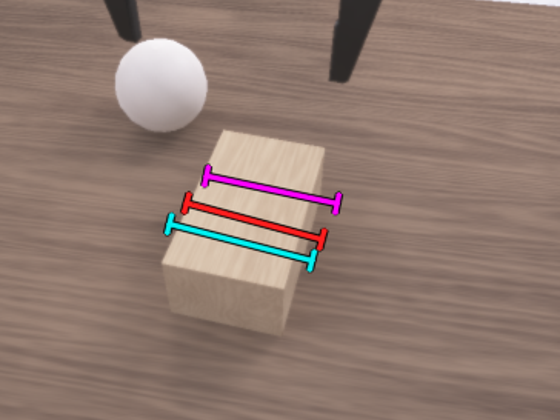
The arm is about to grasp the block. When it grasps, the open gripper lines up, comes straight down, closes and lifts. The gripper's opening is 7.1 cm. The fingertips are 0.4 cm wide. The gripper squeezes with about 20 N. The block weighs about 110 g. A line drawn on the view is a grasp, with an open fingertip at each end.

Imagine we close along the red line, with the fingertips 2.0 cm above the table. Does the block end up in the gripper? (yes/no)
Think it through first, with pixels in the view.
Open fingertips: (186, 203) and (321, 239)
Way in: clear.
The fingers overlap it by 1.7 cm from their tips.
Width at the pads: 5.3 cm
Once gripped, the pads press on it about 5° from head-on.
Weight: about 110 g
Center of mass: (250, 226), 0.3 cm horizontally from the middle of where it's gripped
The pads can hold that.
Answer: yes
